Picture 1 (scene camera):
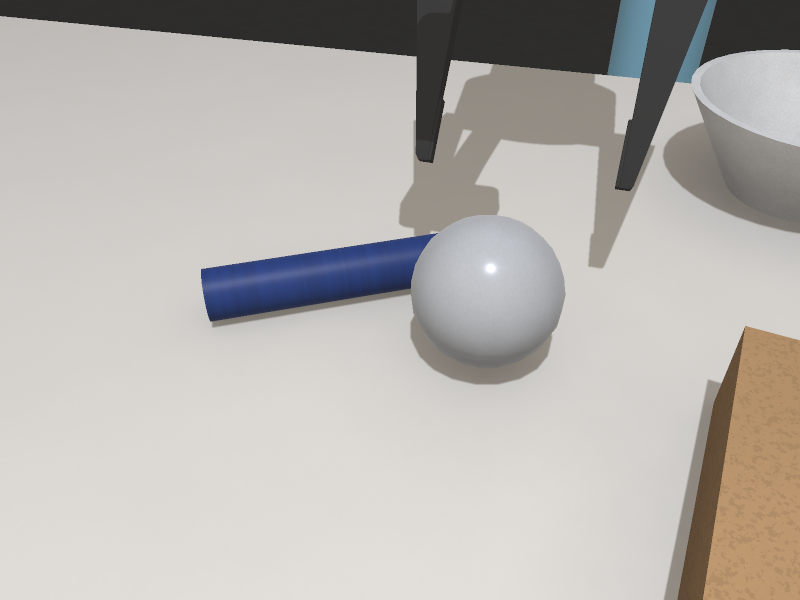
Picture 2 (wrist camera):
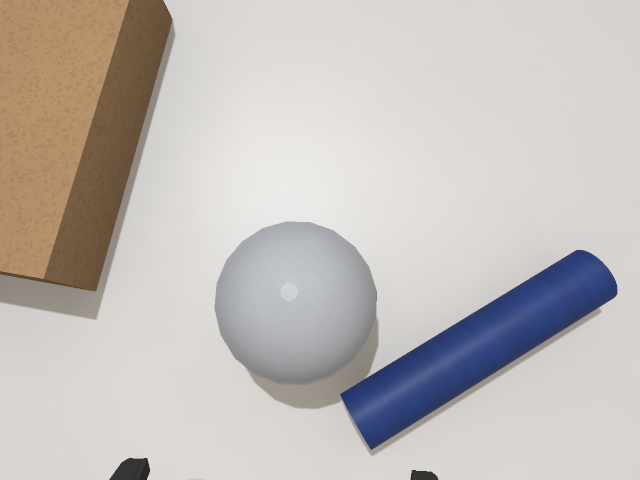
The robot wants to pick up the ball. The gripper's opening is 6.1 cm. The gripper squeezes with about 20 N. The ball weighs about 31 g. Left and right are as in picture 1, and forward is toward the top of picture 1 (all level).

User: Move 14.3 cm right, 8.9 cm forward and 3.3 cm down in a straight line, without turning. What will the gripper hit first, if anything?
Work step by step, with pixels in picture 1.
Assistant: Path of the gripper's tip: [520, 174] to [796, 138]
Height above the table: 4.2 cm to 0.9 cm
After 5.8 cm, a finger hits the bowl at [752, 131].
Answer: The bowl
